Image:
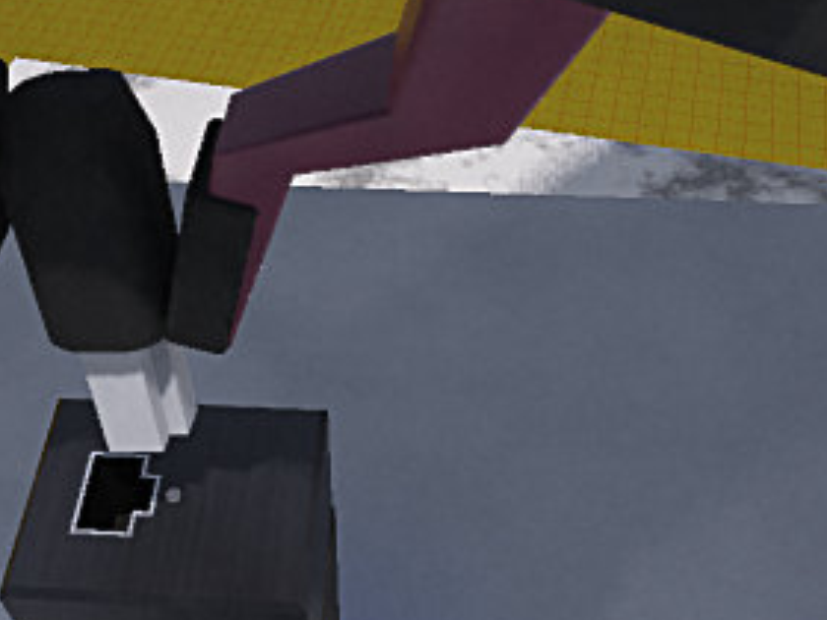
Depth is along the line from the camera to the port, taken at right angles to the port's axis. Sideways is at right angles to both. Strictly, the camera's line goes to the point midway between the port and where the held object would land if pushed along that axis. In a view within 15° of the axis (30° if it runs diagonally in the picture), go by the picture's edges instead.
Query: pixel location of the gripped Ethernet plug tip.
(149, 423)
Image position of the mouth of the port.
(110, 492)
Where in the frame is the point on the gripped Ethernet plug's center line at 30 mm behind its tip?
(87, 188)
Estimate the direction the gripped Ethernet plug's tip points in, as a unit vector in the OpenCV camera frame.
[0.10, 0.76, 0.65]
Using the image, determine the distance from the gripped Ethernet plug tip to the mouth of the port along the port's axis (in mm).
13 mm
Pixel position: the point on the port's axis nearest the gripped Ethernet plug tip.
(88, 432)
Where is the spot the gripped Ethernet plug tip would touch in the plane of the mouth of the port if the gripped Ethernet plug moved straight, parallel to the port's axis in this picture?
(167, 484)
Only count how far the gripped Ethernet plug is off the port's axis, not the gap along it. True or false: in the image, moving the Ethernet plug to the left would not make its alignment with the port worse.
True
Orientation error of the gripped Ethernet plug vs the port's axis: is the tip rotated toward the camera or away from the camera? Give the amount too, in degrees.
toward, 15°
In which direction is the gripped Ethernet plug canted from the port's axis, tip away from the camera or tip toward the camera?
toward
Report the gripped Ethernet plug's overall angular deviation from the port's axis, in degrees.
15°
